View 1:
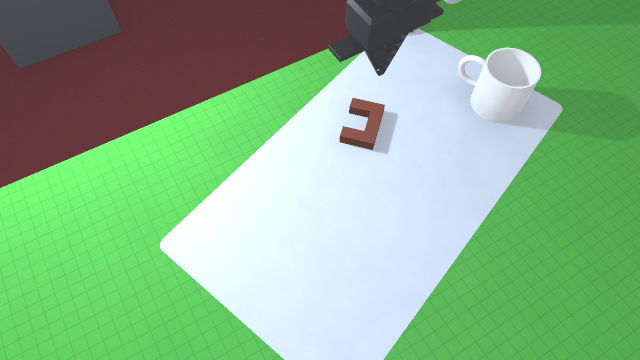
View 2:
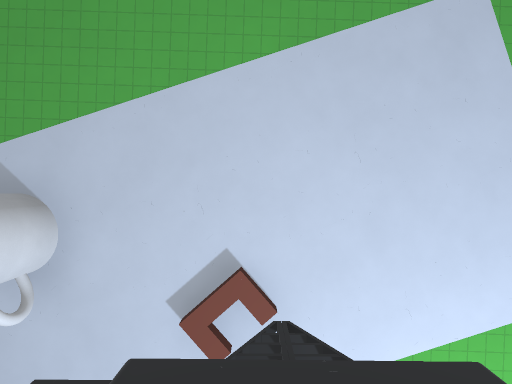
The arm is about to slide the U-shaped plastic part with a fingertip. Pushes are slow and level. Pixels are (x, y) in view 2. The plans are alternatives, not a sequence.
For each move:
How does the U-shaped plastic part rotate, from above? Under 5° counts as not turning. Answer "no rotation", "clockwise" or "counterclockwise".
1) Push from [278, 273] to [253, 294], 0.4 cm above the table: no rotation
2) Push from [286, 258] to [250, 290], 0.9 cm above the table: no rotation
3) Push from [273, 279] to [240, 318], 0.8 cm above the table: clockwise
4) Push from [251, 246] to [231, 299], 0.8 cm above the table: no rotation
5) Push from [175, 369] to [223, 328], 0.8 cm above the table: counterclockwise
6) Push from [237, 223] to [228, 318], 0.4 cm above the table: clockwise
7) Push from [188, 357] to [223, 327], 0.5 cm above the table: counterclockwise
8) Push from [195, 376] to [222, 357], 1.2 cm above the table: counterclockwise
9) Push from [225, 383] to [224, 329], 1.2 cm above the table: clockwise
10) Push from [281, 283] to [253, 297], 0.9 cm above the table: no rotation
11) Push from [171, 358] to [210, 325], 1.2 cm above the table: no rotation
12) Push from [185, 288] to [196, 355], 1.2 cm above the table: counterclockwise
